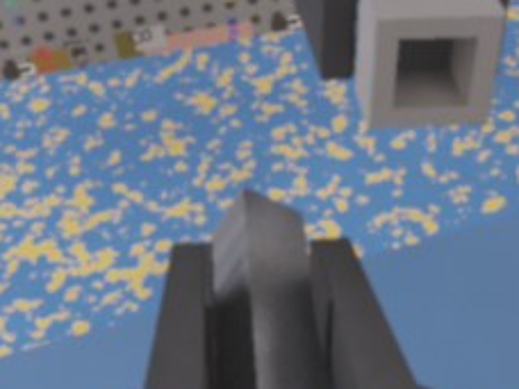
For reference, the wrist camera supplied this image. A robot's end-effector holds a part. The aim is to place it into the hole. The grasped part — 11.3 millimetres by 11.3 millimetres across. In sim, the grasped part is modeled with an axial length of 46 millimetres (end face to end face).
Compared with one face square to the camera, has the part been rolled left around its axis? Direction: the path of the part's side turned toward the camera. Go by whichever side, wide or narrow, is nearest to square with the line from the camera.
no

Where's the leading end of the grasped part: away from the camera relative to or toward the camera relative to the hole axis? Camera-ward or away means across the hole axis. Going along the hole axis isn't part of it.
away

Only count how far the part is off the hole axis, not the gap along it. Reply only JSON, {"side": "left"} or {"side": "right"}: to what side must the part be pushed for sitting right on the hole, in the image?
{"side": "right"}

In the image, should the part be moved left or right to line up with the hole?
Right

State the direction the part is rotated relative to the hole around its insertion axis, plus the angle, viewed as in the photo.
clockwise, 30°

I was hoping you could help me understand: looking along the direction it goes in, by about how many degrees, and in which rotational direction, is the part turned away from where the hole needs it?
30° clockwise

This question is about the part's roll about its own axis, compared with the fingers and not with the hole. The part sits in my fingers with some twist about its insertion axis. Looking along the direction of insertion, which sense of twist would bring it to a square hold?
Counterclockwise
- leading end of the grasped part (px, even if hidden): [255, 220]
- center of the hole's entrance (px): [434, 73]
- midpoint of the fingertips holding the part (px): [261, 305]
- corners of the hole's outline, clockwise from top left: [398, 39], [478, 36], [468, 106], [392, 108]
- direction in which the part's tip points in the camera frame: [-0.03, -0.56, 0.83]
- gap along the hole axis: 10 mm
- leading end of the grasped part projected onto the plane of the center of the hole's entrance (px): [252, 186]
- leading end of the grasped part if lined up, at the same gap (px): [448, 104]
